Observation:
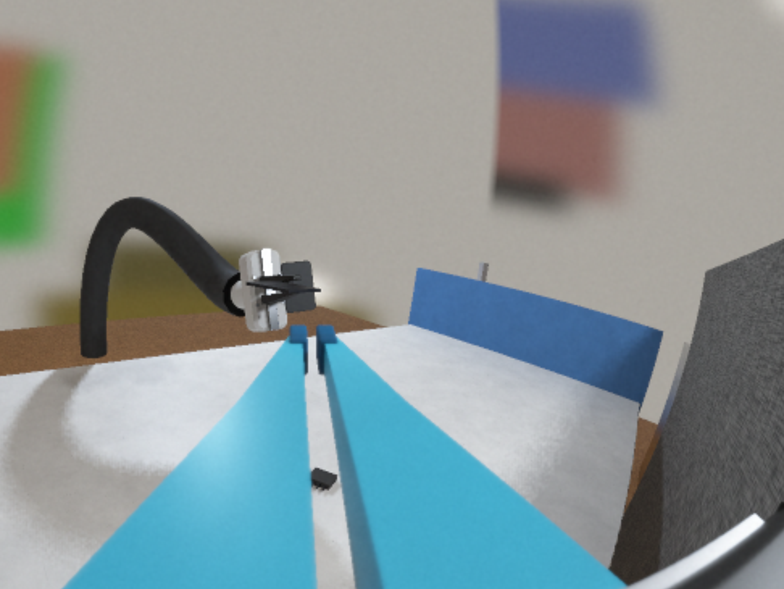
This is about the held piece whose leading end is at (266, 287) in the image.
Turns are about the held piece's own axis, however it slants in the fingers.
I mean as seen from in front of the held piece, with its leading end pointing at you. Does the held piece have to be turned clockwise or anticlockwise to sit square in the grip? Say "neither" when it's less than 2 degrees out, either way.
anticlockwise
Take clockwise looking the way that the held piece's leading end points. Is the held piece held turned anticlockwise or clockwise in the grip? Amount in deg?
anticlockwise, 16 degrees
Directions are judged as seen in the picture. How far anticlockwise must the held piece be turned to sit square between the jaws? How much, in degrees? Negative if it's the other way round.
+16
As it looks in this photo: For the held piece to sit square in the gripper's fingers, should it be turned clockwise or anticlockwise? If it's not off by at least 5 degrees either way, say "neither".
anticlockwise
